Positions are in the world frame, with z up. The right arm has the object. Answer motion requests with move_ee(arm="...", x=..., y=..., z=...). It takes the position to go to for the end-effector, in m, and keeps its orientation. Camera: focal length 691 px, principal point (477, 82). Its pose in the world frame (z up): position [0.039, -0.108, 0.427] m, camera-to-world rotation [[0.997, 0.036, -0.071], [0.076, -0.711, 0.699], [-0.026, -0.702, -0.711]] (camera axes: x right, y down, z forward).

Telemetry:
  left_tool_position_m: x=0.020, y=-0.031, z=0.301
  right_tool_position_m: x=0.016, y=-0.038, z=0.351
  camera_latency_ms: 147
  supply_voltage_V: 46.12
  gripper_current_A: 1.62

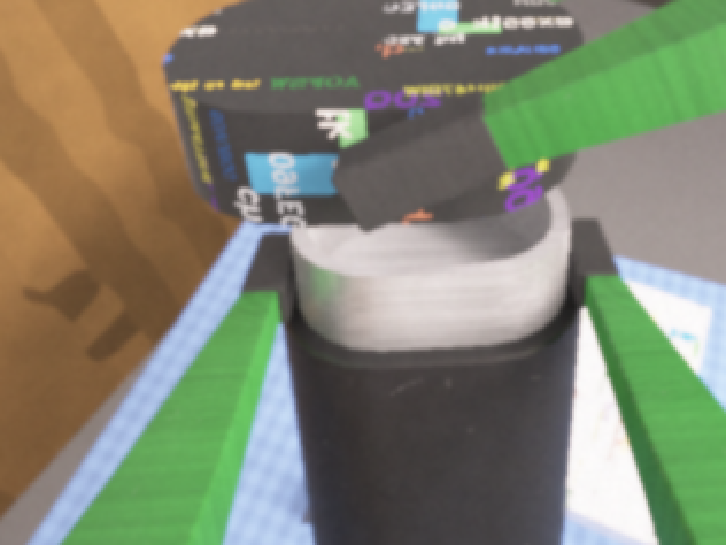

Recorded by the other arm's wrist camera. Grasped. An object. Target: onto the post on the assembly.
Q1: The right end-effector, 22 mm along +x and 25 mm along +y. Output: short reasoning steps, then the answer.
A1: Now at x=0.016, y=-0.038, z=0.351
Move by x=0.022, y=0.025, z=0.000
x: 0.016 + 0.022 = 0.038
y: -0.038 + 0.025 = -0.013
z: 0.351 + 0.000 = 0.351
Final answer: move_ee(arm="right", x=0.038, y=-0.013, z=0.351)
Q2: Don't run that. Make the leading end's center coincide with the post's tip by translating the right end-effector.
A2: move_ee(arm="right", x=0.019, y=-0.030, z=0.319)
